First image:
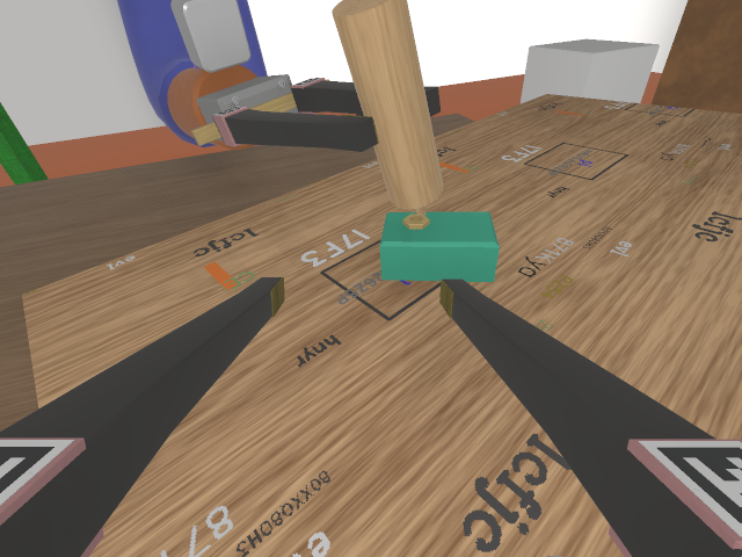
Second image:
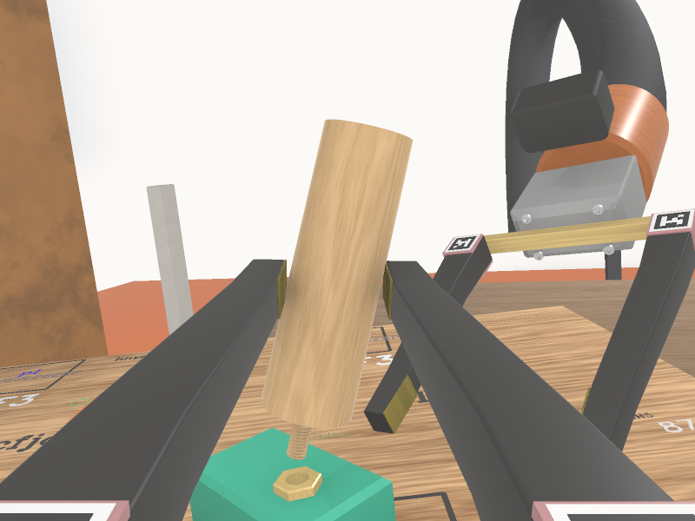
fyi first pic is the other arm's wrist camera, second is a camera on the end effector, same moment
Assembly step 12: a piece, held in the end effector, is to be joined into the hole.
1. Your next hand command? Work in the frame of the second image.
Tilt the piece's tail end 19° left, pivoting on its tip. Move the piece 3.8 mm to the near side. Then push it straight in.
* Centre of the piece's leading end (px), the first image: (421, 212)
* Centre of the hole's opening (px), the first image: (416, 219)
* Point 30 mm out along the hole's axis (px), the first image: (416, 164)
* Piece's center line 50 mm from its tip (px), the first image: (399, 126)
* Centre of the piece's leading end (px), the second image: (295, 455)
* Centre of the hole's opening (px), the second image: (297, 478)
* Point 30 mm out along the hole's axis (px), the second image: (284, 380)
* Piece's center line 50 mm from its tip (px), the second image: (332, 292)
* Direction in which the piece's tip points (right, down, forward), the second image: [-0.22, 0.97, 0.11]
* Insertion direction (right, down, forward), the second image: [0.10, 0.98, 0.15]
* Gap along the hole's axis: 5.2 mm
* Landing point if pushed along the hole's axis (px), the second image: (297, 471)
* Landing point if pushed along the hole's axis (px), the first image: (421, 221)

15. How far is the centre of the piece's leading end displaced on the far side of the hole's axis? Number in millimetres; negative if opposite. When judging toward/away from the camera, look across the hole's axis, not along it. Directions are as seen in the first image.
-2.6
